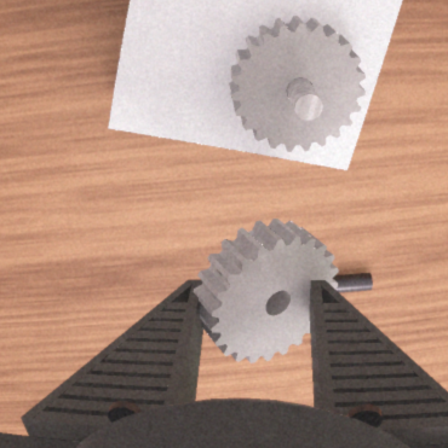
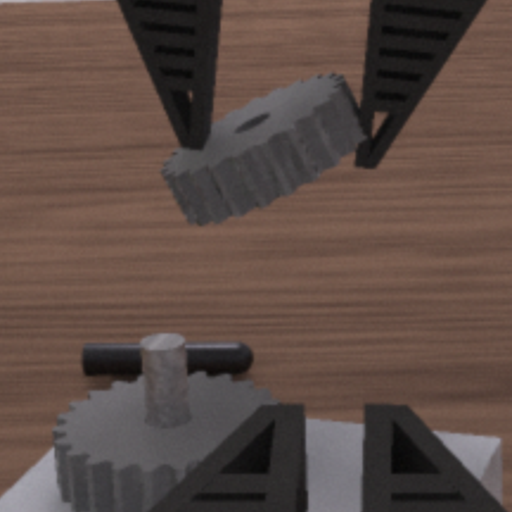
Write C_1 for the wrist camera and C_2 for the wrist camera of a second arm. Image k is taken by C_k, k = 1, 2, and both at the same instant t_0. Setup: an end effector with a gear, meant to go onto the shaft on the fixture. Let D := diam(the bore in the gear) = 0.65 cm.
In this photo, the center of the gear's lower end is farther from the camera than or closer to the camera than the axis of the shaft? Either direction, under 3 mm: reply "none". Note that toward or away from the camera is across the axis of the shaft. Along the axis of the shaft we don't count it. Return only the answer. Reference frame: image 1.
farther
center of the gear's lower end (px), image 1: [257, 282]
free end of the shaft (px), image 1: [308, 107]
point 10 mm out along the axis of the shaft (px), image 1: [317, 124]
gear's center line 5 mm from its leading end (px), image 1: [268, 293]
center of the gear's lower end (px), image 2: [277, 172]
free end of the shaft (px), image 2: [162, 341]
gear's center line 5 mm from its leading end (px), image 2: [263, 145]
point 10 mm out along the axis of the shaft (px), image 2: [157, 275]
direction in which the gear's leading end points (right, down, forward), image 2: [0.44, 0.86, 0.26]
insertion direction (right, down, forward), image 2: [0.03, 0.96, 0.28]
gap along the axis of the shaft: 13.2 mm
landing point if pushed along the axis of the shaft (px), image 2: [282, 250]
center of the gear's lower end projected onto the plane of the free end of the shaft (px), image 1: [251, 250]
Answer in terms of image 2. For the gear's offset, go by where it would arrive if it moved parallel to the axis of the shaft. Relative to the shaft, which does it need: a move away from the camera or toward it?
toward
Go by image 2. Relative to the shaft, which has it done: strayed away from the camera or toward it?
away
